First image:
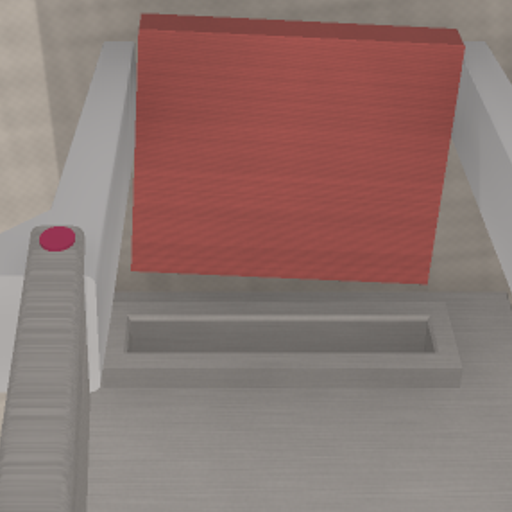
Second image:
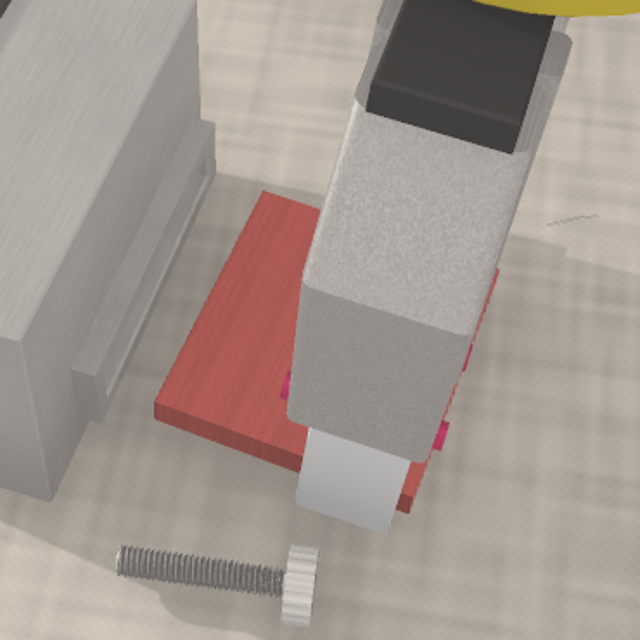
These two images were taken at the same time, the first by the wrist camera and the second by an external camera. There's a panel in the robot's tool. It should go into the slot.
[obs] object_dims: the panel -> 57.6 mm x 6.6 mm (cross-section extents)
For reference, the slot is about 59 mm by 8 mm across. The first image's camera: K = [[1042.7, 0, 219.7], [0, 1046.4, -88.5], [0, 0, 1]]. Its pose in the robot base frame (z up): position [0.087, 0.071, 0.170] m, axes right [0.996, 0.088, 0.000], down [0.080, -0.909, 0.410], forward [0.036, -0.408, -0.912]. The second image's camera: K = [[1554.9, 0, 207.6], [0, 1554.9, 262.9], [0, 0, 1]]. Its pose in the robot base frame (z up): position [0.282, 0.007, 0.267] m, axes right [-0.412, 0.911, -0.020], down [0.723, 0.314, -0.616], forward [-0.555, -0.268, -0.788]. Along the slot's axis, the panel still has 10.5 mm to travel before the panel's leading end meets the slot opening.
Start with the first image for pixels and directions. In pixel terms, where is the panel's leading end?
(278, 267)
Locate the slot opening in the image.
(280, 333)
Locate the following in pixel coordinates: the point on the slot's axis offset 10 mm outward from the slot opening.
(281, 294)
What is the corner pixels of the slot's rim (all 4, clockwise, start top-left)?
(130, 318), (427, 318), (435, 350), (127, 350)
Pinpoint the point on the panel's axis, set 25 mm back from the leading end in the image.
(288, 159)
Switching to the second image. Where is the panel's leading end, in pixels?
(210, 299)
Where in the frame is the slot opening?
(160, 267)
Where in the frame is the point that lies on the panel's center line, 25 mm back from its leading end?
(325, 340)
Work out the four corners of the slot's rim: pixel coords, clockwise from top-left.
(208, 151), (209, 176), (108, 394), (105, 371)
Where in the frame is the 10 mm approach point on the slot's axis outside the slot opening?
(207, 279)
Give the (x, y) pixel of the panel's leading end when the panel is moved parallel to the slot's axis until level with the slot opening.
(162, 286)
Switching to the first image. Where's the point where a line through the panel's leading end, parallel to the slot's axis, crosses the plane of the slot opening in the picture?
(277, 307)
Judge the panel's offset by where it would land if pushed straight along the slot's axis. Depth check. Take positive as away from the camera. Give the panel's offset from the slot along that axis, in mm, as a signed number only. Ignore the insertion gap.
+7
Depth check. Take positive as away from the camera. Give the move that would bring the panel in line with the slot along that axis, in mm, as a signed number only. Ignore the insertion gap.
-7
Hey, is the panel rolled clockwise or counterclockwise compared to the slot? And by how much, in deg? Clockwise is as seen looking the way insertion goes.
0.0°
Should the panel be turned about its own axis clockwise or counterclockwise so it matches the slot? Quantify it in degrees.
0.0°
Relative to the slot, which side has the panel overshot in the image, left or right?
Left
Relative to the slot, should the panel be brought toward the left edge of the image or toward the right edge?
It should be brought toward the right edge.
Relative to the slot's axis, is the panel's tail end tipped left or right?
right
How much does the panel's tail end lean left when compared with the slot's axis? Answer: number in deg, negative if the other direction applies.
-3.0
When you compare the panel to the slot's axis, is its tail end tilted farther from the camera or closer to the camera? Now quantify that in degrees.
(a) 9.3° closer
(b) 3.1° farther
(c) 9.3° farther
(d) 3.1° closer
b
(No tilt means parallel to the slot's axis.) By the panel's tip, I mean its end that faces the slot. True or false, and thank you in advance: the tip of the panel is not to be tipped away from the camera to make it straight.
False
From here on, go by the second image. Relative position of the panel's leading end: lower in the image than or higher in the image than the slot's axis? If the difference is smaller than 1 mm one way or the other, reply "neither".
lower
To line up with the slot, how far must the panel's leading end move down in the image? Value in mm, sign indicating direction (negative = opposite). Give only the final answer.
-4
